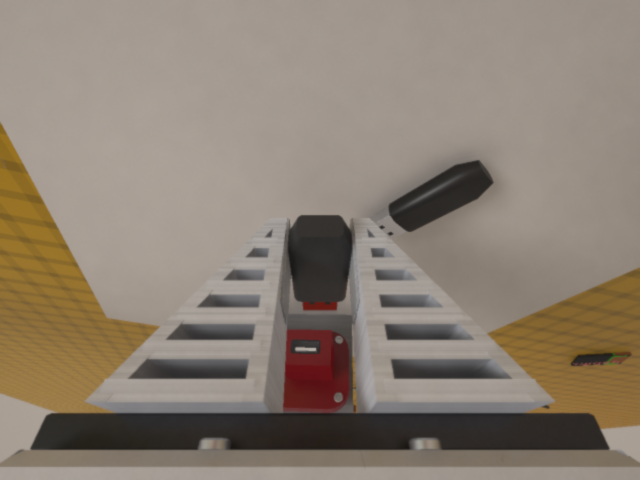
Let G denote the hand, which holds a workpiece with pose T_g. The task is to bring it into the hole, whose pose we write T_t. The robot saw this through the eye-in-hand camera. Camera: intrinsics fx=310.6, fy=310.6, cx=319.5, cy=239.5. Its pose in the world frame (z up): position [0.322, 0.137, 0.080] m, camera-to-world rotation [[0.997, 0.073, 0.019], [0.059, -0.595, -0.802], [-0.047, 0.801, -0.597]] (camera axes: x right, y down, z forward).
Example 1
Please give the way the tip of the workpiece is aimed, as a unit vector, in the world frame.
[0.06, -1.00, 0.03]
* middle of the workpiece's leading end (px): x=320, y=304
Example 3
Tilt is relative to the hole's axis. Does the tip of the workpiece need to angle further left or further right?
Further right
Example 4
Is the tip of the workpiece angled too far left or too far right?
Too far left
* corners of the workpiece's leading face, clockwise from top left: x=303, y=299, x=336, y=299, x=336, y=310, x=303, y=310
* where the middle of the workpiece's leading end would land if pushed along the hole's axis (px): x=327, y=344
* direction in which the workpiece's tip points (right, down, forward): [0.00, 0.62, 0.79]
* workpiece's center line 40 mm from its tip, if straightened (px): x=307, y=237
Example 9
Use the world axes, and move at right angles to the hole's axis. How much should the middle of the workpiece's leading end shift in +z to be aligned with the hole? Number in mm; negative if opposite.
+1.2
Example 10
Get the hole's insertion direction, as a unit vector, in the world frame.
[0.14, -0.99, 0.00]
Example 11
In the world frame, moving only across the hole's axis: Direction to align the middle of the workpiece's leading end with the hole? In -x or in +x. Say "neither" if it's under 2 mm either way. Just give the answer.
-x
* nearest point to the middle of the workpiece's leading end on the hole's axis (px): x=291, y=307
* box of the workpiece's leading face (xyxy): [303, 299, 336, 310]
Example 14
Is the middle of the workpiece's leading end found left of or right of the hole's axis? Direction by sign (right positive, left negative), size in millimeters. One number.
+10.0
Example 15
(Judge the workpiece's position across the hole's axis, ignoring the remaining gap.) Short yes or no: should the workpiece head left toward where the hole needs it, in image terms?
Yes
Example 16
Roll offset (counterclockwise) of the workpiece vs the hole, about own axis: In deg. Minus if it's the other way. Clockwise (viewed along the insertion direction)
+3
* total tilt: 5°
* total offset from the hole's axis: 10.2 mm
